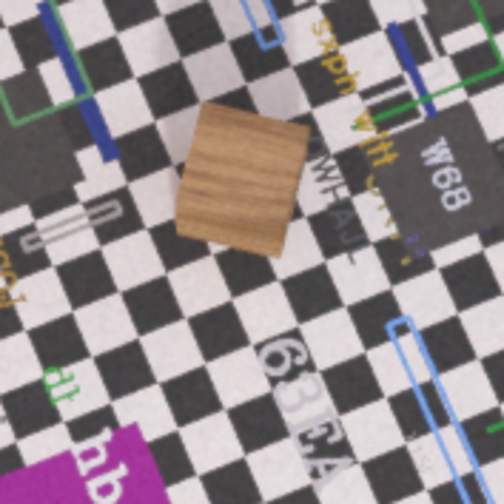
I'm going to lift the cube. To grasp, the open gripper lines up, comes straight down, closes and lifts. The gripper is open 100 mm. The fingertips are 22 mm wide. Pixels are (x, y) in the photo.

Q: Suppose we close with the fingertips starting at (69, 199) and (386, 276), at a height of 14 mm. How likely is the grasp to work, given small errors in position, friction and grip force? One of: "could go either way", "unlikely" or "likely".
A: likely
